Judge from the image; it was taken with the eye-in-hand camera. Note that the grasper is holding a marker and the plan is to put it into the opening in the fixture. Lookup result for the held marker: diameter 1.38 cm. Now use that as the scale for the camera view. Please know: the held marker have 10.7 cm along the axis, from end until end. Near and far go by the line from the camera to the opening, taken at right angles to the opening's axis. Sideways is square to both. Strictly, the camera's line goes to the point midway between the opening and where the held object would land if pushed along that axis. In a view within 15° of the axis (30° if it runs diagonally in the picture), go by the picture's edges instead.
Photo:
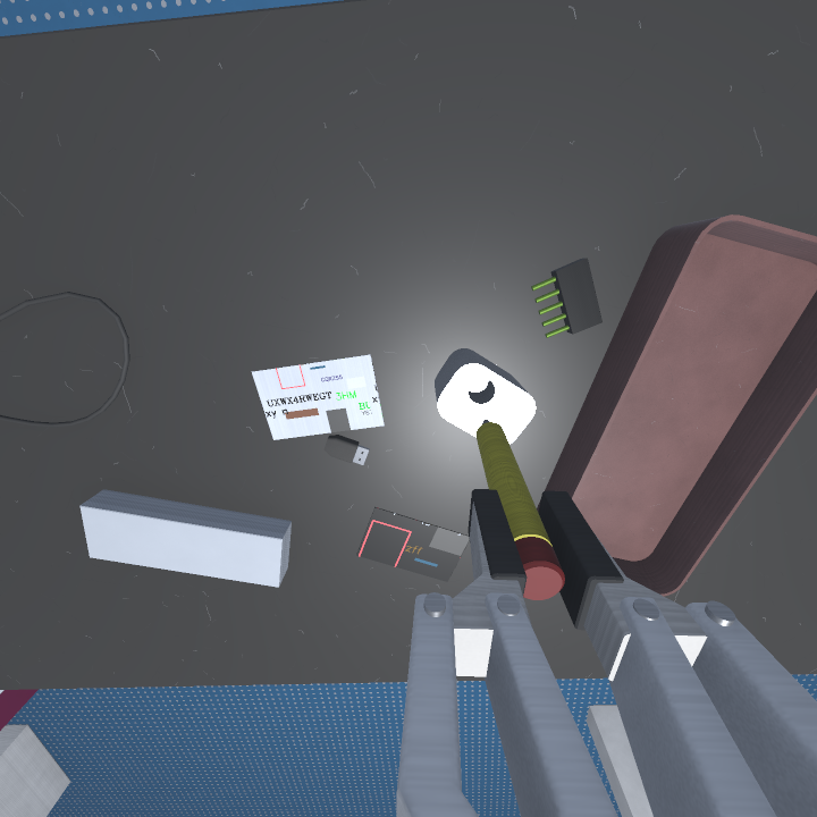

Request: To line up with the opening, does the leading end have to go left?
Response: No
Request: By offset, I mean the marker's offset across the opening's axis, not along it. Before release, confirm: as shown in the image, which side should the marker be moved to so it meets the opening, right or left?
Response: Right
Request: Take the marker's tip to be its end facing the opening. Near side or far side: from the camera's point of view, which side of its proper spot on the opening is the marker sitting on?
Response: Far side
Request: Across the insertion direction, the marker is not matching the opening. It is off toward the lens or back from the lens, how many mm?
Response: Back from the lens, 9.6 mm.
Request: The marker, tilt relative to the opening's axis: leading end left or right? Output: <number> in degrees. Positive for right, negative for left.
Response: 2.6
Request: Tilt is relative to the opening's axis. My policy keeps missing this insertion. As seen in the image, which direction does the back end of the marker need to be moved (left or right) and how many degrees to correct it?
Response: Right, 2.6 degrees
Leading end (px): [485, 420]
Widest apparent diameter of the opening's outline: 27 px
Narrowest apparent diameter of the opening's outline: 25 px
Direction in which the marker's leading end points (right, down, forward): [0.07, -0.37, 0.93]
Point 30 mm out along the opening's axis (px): [491, 410]
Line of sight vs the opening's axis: 20.6°
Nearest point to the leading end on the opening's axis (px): [487, 401]
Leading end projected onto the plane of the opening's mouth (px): [480, 408]
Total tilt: 2.6°
